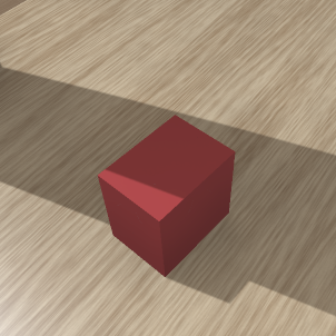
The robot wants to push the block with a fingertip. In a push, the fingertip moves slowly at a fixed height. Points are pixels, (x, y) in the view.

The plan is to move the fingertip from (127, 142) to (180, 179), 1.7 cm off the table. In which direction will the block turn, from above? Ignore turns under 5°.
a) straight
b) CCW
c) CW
c
